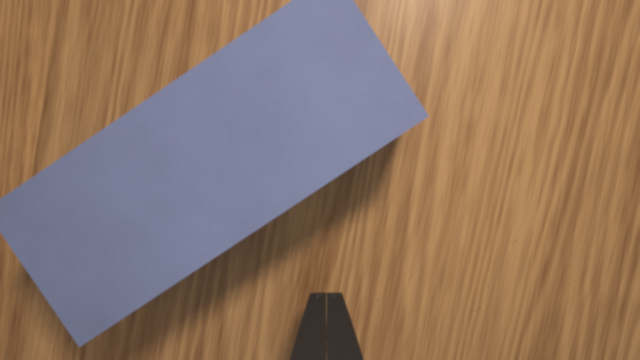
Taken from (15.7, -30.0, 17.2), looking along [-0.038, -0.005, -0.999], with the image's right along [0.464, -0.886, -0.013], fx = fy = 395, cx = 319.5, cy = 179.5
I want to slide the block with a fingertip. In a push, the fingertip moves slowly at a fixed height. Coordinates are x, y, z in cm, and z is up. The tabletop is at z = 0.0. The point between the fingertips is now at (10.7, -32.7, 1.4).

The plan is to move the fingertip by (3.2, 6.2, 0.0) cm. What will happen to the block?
It slides along with almost no turn.

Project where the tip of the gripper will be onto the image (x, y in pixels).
(227, 165)

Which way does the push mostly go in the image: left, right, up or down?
up

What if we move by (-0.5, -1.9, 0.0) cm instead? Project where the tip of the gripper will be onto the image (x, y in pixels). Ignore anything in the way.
(360, 338)

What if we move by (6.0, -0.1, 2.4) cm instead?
(410, 177)
